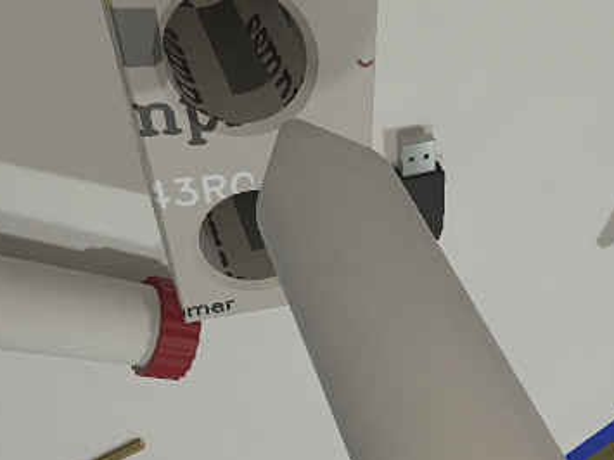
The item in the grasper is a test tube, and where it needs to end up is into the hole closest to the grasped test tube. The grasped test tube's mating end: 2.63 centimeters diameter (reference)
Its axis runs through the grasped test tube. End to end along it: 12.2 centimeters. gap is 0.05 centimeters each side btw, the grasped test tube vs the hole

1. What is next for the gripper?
Shift the test tube 3.7 mm left and 8.0 mm toward the camera. Then guide it straight in.
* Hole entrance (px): x=240, y=63
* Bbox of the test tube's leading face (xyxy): [278, 118, 311, 149]
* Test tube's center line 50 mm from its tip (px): x=381, y=309
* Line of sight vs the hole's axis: 28°
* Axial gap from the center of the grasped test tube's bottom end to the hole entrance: 15.3 mm
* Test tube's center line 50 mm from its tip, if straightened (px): x=381, y=309
